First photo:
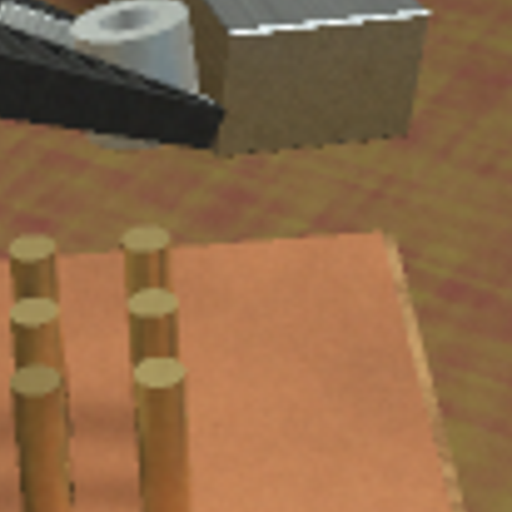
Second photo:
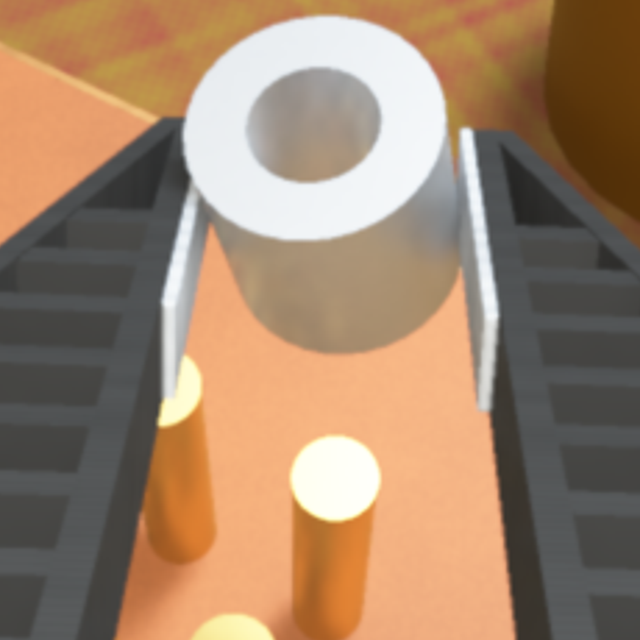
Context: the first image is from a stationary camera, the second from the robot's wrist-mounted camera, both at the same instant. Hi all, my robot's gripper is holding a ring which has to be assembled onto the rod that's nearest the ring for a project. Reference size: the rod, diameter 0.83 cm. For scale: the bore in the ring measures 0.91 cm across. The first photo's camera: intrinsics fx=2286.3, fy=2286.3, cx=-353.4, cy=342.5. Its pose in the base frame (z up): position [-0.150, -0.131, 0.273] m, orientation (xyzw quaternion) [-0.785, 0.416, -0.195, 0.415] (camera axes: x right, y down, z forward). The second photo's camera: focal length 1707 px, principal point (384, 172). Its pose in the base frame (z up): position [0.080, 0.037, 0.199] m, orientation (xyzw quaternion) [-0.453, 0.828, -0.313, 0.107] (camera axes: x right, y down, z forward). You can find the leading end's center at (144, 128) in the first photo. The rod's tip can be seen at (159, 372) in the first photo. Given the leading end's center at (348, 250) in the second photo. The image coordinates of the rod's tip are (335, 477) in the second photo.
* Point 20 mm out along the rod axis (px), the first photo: (153, 270)
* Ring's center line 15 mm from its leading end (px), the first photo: (131, 35)
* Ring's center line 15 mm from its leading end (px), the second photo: (319, 144)
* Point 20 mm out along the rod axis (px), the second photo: (340, 393)
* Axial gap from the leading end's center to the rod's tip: 46 mm
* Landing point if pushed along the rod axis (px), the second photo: (335, 478)
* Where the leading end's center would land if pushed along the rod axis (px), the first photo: (159, 372)
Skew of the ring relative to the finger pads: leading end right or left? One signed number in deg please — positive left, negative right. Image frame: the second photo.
-9
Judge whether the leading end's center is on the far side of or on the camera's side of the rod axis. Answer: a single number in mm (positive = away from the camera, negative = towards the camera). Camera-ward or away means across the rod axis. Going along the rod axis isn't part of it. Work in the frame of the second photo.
0
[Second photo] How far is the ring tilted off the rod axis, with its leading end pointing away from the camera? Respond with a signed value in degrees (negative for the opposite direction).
+1
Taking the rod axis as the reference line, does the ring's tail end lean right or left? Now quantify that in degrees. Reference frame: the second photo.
Left, 9°
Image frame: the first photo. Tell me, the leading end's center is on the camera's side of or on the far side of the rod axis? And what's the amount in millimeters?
0 mm
